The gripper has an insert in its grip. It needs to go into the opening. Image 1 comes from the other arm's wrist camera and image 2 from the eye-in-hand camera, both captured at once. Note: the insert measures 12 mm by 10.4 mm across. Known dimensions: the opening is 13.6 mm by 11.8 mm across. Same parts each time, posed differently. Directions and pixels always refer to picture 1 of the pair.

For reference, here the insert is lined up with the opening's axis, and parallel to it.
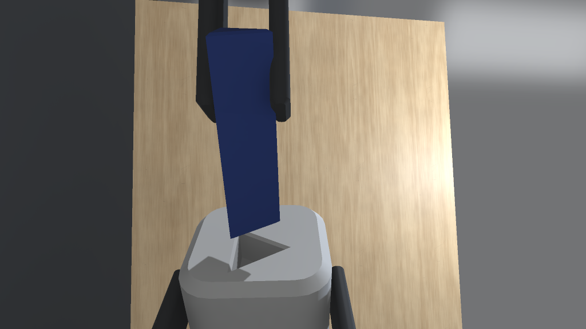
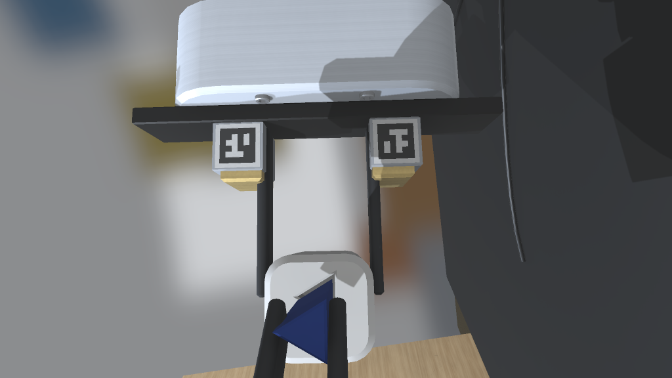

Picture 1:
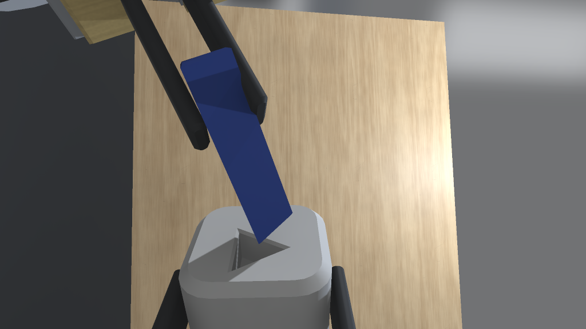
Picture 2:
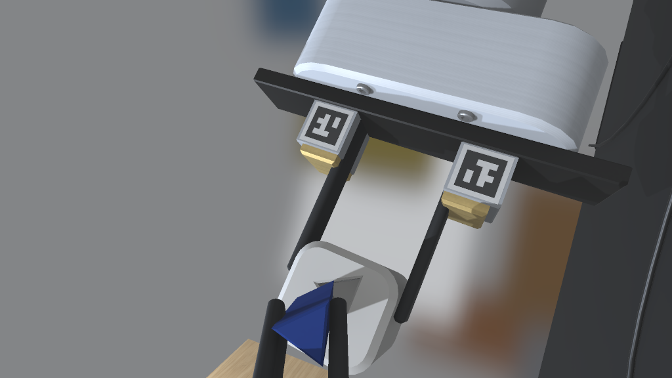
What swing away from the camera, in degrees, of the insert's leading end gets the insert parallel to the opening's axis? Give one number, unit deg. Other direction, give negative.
3.1
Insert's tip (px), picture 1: [267, 226]
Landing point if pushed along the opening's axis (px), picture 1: [268, 238]

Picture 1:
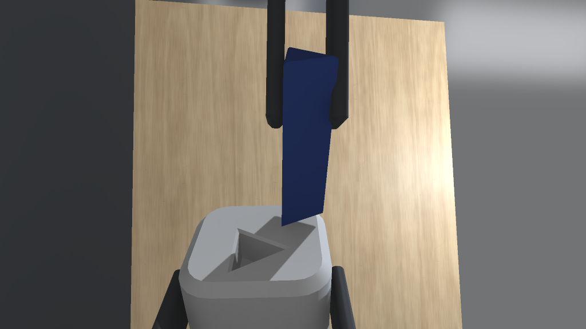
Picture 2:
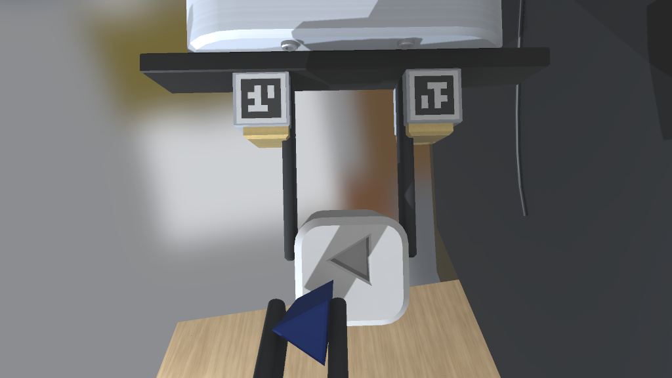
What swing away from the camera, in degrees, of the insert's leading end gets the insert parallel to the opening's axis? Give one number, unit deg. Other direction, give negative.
-7.6
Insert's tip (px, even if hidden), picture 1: [296, 212]
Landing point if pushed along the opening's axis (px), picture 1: [296, 219]
